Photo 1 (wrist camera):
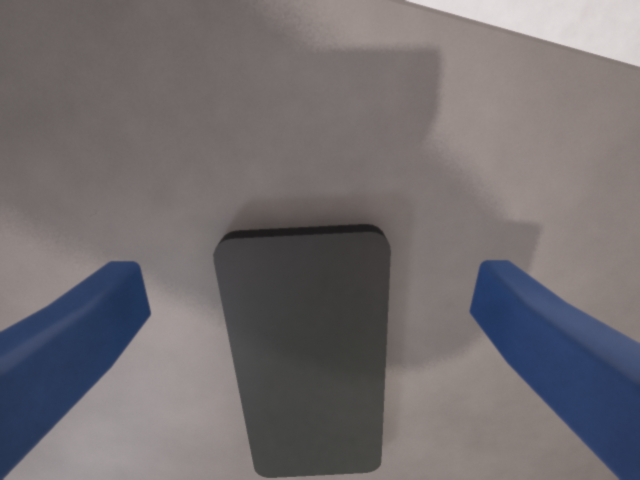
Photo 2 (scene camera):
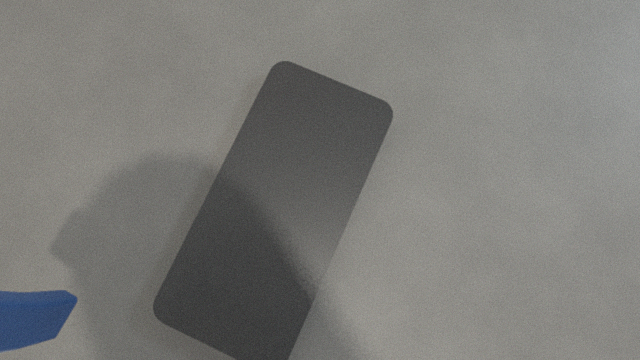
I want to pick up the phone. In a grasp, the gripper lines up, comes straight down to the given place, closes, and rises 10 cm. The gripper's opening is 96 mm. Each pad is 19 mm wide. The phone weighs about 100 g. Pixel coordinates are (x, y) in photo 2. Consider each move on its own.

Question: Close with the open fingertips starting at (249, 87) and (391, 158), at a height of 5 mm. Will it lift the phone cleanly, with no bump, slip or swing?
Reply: Yes

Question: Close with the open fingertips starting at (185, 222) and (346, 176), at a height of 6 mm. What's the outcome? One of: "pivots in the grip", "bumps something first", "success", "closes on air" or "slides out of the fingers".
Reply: bumps something first

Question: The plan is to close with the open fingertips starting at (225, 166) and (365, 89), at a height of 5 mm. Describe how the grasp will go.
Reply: A finger hits the phone on the way in.

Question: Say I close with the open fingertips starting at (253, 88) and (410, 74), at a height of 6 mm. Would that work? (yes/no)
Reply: no
